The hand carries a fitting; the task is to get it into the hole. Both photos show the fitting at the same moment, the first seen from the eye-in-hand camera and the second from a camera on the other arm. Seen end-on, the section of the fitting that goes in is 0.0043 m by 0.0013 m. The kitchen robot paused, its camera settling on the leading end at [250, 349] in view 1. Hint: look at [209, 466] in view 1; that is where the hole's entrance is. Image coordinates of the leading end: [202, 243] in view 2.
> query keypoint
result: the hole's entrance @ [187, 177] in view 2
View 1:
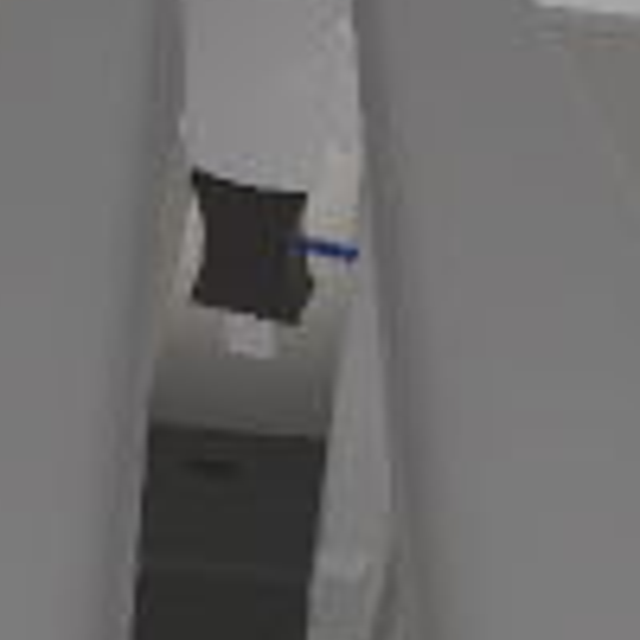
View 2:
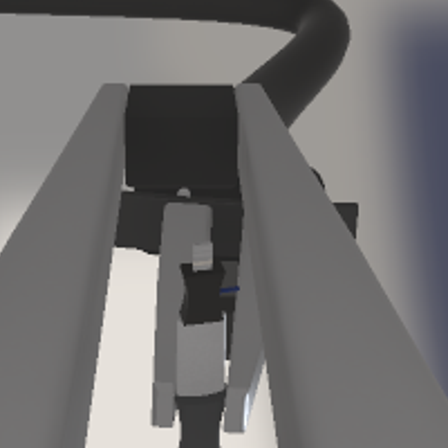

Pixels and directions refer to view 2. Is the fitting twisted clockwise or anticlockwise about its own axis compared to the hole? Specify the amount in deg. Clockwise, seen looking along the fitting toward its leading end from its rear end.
Unclear from this view: somewhere between 43° clockwise and 0°. A closer look or another angle would help.
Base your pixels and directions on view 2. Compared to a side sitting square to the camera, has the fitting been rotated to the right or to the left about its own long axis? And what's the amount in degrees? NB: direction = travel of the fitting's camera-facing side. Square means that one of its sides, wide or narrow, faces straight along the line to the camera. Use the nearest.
Can't tell exactly from this view: somewhere between 2° right and 53° right. I'd look again from closer, or from another side.
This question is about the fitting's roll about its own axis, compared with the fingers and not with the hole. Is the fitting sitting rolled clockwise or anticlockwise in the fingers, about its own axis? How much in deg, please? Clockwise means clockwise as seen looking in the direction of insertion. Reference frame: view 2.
Hard to tell from this view: probably between 42° clockwise and 1° anticlockwise. I'd look again from closer, or from another side.
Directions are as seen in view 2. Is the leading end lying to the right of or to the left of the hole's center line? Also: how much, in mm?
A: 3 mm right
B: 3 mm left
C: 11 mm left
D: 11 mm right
A
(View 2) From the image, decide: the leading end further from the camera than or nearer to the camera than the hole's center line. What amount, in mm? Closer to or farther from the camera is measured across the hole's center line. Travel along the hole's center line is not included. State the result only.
Further, 1 mm
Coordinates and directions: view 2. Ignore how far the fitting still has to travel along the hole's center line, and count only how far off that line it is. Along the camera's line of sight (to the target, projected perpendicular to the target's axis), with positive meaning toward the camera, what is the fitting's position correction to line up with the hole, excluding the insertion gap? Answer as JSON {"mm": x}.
{"mm": 1}
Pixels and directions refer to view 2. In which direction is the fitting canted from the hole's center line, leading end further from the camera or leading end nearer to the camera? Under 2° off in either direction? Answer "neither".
neither
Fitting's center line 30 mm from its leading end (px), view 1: [258, 79]
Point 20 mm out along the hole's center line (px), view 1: [212, 310]
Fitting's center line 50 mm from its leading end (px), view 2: [200, 406]
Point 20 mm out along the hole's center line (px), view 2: [187, 257]
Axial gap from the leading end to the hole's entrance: 17 mm
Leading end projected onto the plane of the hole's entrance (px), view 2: [203, 173]
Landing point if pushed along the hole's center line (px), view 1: [245, 481]
